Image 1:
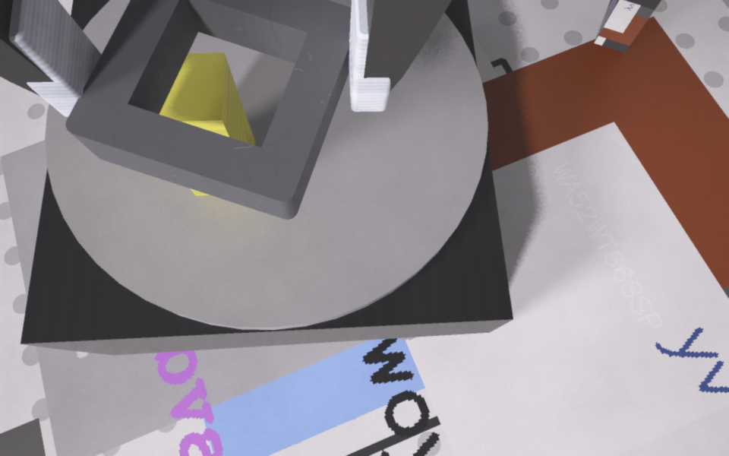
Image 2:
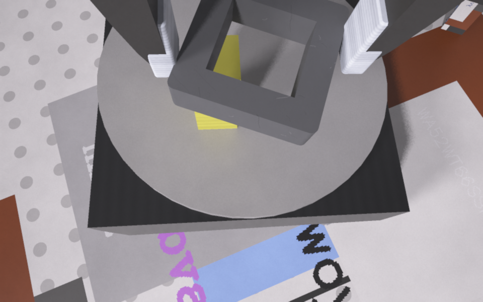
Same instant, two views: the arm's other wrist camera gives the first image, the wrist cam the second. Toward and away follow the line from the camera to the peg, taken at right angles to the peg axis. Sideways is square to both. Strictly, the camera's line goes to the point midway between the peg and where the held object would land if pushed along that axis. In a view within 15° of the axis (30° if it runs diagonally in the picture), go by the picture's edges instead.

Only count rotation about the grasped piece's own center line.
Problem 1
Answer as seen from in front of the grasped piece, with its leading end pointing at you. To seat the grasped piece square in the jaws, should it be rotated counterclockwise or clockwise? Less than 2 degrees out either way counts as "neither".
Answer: clockwise
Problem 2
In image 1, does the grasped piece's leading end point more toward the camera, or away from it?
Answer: away
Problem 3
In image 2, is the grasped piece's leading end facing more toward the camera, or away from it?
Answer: away
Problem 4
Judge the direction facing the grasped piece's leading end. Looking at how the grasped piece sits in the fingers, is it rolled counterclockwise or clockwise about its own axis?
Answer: counterclockwise
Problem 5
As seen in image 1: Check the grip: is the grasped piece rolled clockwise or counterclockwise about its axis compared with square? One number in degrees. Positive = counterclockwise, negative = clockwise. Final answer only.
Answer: -20
